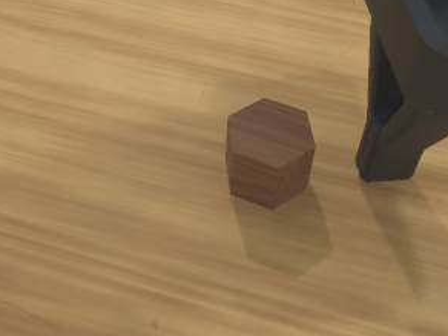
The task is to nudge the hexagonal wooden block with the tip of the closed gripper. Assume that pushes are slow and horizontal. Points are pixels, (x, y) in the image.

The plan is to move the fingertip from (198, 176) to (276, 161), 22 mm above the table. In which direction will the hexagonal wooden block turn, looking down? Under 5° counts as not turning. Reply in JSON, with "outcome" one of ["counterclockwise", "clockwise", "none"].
{"outcome": "counterclockwise"}
